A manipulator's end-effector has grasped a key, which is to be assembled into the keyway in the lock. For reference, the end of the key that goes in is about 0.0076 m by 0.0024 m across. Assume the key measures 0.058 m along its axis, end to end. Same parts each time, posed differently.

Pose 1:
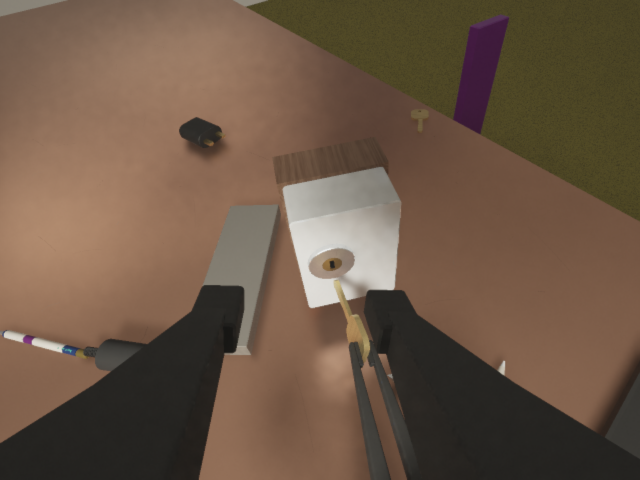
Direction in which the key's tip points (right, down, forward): [-0.28, -0.70, 0.66]

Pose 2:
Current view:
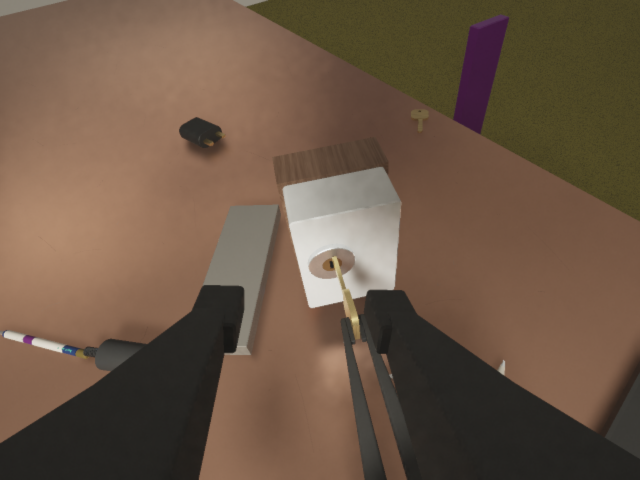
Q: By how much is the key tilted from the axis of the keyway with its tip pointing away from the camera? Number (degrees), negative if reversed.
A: 3
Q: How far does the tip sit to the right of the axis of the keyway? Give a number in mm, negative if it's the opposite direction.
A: 2
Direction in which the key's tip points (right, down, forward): [-0.20, -0.68, 0.70]

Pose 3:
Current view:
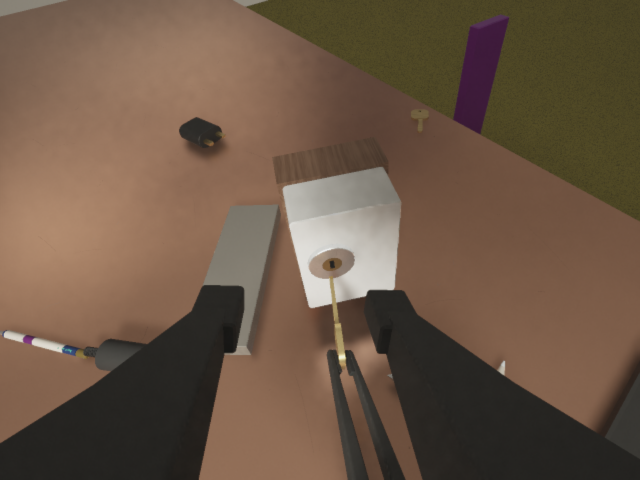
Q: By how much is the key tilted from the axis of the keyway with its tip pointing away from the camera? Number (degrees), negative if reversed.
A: -13
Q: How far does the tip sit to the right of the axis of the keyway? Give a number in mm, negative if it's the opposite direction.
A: -3
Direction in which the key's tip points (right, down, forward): [-0.11, -0.88, 0.47]
